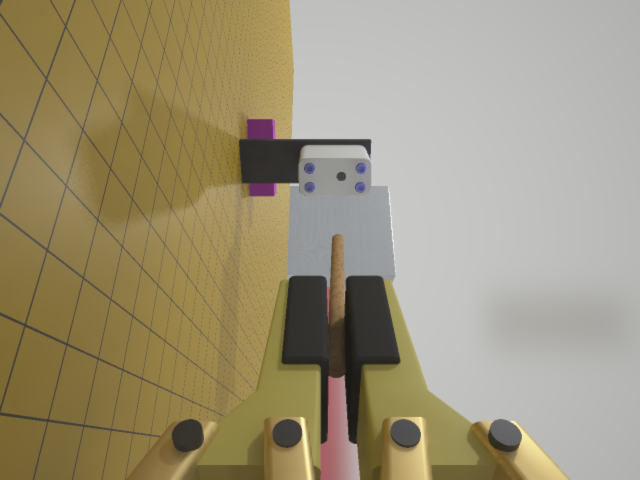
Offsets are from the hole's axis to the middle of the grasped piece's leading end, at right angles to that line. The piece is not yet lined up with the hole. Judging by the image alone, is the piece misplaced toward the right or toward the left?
Toward the left
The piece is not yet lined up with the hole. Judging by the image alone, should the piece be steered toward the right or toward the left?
Toward the right
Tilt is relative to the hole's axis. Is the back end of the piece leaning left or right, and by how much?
Left, 3°
